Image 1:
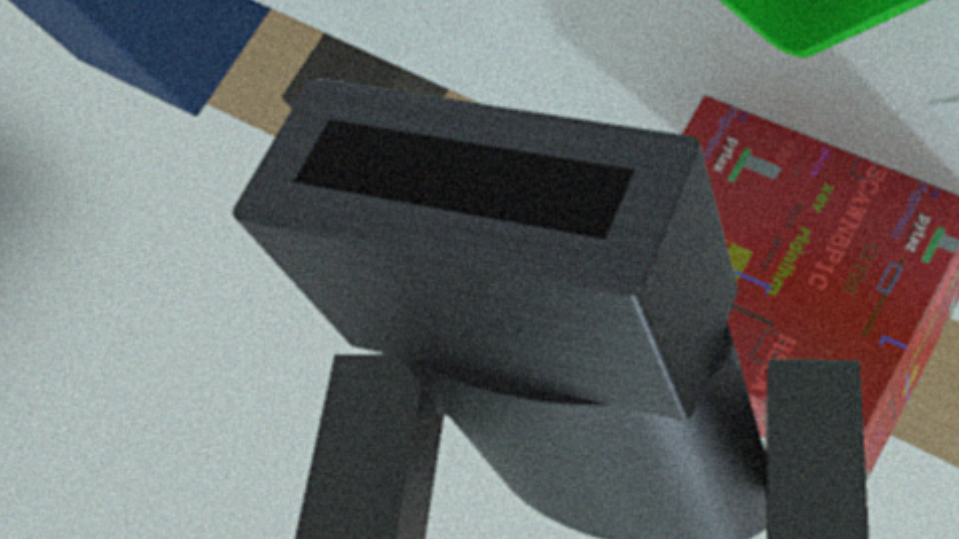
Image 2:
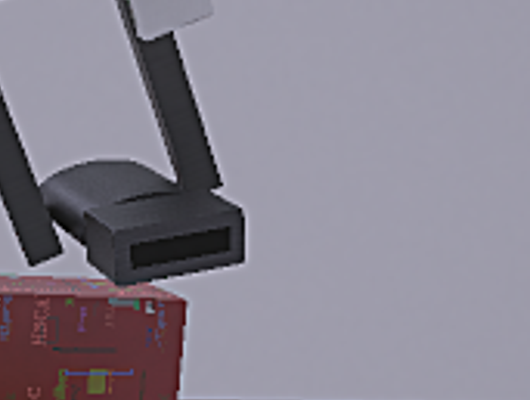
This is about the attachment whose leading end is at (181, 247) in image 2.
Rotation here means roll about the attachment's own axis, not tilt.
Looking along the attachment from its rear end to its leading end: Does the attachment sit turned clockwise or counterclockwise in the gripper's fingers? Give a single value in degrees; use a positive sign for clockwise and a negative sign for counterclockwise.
-17
